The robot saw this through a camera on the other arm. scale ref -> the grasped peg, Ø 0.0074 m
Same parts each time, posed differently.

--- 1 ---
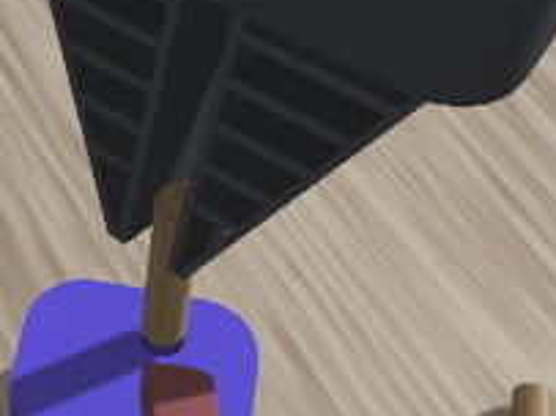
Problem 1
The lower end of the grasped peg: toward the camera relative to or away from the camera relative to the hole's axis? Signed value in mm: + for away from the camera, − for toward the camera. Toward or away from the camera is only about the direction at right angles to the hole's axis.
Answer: 0.0

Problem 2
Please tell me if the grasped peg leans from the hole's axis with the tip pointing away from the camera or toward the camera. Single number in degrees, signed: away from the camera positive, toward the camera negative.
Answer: 0

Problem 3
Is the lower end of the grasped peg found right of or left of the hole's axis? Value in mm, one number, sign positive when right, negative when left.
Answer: 0.0

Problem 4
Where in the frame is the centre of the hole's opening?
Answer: (161, 337)

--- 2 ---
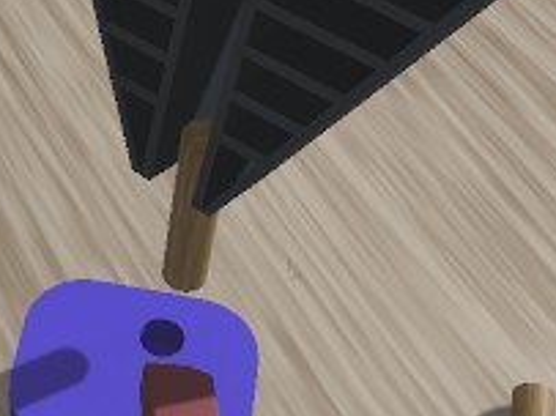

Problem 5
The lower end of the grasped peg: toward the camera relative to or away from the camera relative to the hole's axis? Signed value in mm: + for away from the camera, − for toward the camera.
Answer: 4.3

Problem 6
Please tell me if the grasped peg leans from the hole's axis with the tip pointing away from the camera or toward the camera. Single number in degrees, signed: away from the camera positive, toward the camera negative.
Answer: 0

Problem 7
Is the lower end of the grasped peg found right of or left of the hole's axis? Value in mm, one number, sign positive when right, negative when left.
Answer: 2.3

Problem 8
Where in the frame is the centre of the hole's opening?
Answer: (161, 337)

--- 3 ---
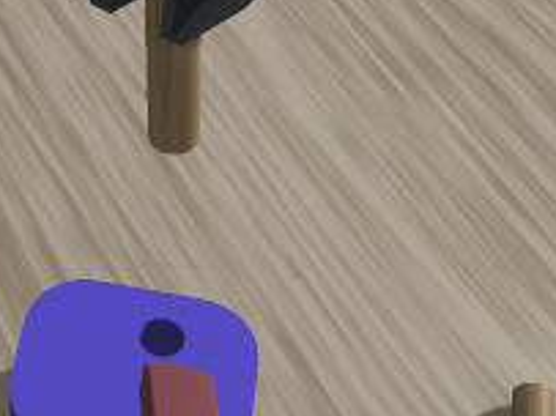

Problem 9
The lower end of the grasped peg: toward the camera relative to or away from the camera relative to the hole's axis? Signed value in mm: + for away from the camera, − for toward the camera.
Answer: 2.6

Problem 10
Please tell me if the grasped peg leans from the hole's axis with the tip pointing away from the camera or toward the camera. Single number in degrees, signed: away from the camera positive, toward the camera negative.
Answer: 2

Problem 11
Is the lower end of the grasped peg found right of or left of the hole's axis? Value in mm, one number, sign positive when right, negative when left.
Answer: -2.0

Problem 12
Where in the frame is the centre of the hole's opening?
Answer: (161, 337)

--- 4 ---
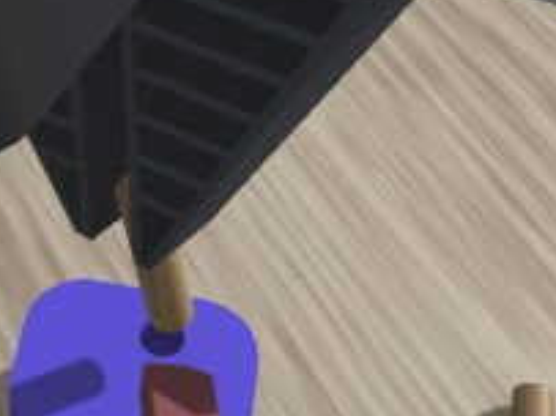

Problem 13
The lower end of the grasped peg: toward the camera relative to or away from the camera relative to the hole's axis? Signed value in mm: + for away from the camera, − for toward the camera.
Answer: -1.1

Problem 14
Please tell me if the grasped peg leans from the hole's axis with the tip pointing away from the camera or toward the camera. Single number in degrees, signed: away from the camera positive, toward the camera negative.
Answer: 4

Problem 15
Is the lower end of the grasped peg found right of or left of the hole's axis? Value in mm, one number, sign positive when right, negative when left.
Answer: 0.9

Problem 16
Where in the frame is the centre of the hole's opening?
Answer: (161, 337)

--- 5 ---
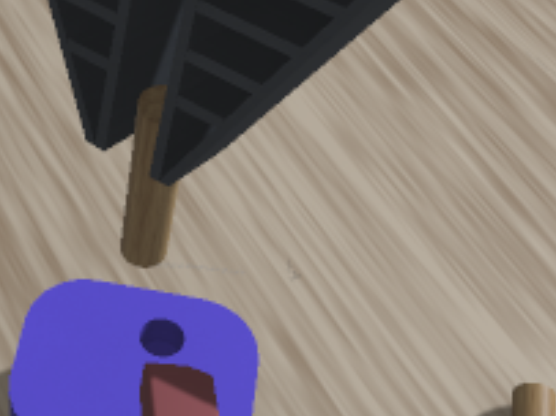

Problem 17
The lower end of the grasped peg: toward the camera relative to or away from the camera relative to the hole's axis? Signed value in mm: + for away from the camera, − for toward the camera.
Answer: 0.8

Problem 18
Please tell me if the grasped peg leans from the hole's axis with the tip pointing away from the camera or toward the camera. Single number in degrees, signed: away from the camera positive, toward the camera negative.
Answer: 1

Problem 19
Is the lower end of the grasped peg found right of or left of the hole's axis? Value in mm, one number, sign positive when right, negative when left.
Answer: -4.7

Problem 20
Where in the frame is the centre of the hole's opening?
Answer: (161, 337)
